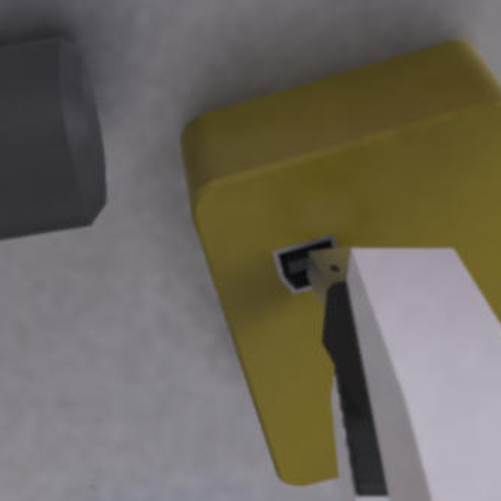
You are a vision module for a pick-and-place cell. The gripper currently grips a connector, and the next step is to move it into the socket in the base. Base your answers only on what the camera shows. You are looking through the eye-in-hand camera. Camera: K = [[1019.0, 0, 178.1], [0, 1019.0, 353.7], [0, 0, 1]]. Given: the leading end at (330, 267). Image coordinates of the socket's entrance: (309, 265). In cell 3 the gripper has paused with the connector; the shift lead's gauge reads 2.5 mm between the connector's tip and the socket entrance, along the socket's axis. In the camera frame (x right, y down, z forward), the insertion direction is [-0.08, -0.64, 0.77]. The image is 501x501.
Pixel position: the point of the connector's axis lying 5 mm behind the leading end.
(341, 284)
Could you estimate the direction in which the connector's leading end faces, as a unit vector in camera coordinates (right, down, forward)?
[-0.22, -0.60, 0.77]
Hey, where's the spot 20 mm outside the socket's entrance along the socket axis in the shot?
(332, 344)
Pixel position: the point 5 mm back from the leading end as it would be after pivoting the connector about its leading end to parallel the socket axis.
(337, 285)
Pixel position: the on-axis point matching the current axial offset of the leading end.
(311, 275)
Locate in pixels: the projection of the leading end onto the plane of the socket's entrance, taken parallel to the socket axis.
(327, 258)
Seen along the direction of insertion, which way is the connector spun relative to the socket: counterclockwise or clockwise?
It's spun clockwise.
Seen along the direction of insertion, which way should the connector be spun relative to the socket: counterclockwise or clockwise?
It should be spun counterclockwise.
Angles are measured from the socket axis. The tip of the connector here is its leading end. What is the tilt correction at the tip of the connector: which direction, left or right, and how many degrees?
Right, 9°
